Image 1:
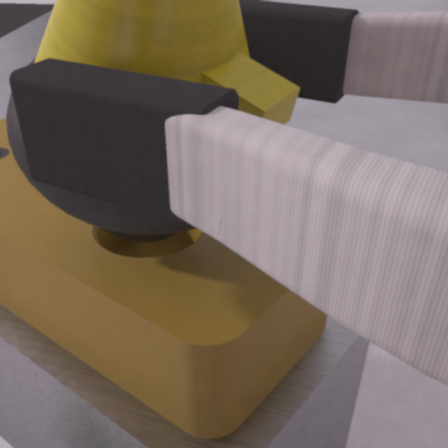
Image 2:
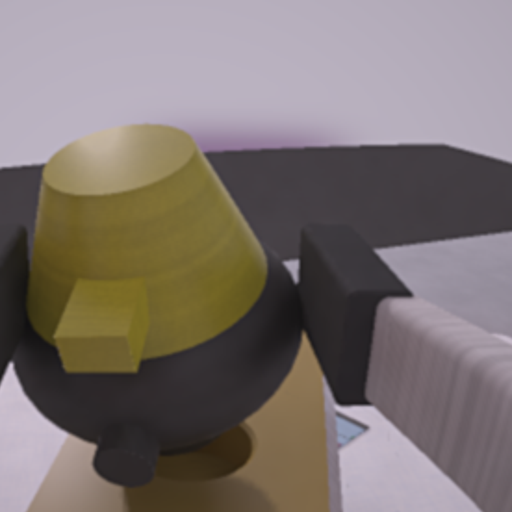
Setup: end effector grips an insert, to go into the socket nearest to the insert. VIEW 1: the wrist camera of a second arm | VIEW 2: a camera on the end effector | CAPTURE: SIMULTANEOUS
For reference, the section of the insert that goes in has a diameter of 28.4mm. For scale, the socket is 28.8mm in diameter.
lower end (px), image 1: (140, 202)
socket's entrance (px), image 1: (149, 225)
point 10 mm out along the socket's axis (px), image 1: (146, 192)
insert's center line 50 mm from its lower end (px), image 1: (152, 13)
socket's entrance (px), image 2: (190, 440)
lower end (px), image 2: (174, 408)
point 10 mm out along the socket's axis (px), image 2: (190, 403)
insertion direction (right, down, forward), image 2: [0.00, 0.93, 0.36]
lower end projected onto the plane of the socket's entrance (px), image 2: (173, 442)
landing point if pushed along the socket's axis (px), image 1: (143, 232)

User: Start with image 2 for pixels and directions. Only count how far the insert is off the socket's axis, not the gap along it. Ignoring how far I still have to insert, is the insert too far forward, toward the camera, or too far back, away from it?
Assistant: It's too far forward.

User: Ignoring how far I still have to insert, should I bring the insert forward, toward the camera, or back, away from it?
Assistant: I should bring it back.

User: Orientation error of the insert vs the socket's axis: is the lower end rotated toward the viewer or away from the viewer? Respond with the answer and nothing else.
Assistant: away

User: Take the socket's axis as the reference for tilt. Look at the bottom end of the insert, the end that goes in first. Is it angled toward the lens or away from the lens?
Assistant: away

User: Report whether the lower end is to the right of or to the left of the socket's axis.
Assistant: left

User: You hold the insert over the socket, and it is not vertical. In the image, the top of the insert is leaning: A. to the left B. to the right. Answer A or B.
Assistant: A
